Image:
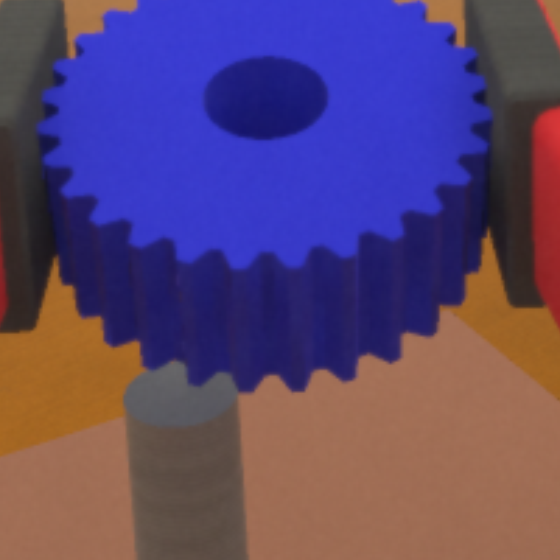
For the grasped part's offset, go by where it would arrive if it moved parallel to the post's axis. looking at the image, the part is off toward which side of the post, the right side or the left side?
the right side
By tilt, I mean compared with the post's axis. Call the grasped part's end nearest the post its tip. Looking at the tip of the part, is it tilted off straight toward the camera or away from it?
Away
